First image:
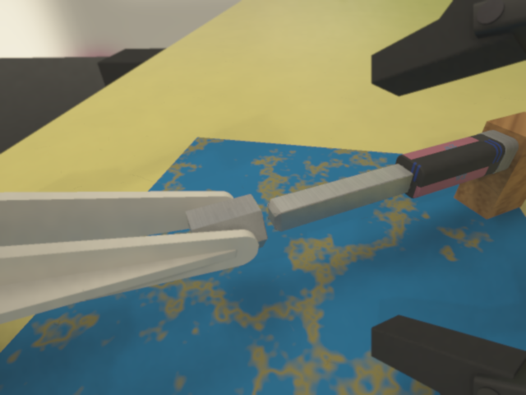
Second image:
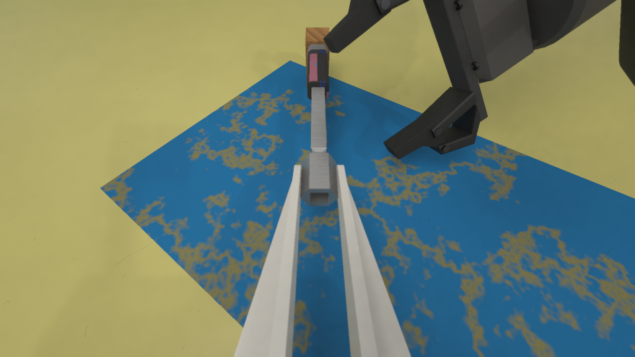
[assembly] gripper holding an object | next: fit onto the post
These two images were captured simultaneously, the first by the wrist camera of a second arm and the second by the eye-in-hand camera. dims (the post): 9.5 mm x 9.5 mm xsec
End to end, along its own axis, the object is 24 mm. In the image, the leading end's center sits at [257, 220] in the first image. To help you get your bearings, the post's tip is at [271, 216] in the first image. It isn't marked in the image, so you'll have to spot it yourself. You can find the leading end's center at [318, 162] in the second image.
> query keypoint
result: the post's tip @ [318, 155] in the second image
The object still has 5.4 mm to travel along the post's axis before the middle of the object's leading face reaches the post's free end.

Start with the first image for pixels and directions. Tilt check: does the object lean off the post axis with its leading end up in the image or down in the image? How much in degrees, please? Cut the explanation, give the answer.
0 degrees
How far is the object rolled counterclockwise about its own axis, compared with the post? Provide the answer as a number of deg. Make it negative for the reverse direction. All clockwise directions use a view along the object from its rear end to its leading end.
0
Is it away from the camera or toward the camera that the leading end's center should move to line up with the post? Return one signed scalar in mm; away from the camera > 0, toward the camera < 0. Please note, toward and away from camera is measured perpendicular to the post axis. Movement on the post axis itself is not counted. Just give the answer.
0
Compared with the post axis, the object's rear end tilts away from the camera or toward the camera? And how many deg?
0 degrees
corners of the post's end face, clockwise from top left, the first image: [266, 202], [275, 214], [275, 230], [267, 218]
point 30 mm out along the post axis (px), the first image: [190, 240]
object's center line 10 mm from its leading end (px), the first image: [231, 228]
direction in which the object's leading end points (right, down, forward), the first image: [0.92, -0.26, 0.28]
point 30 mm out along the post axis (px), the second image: [319, 199]
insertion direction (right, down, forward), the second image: [0.00, -0.81, 0.59]
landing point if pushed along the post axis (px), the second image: [318, 155]
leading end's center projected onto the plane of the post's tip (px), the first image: [271, 216]
